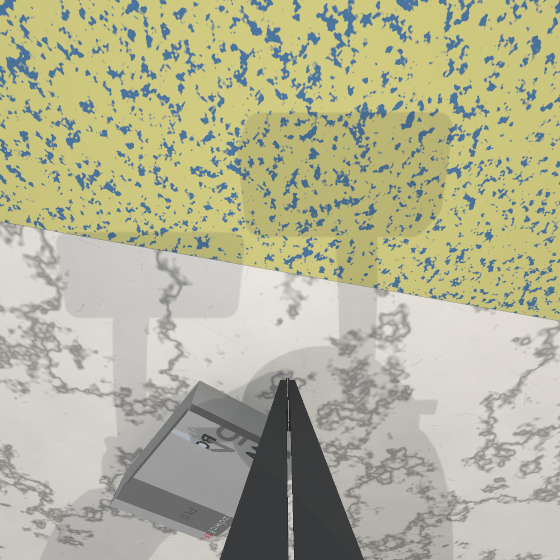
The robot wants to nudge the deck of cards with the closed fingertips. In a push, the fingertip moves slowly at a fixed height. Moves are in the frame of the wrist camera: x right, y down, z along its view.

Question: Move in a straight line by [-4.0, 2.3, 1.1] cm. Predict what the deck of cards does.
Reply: It slides, and turns counterclockwise by about 15° (seen from above).

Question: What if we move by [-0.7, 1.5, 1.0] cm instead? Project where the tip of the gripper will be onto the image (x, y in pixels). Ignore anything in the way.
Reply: [273, 410]

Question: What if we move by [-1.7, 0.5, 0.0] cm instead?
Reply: [250, 399]

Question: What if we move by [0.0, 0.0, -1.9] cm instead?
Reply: [289, 407]
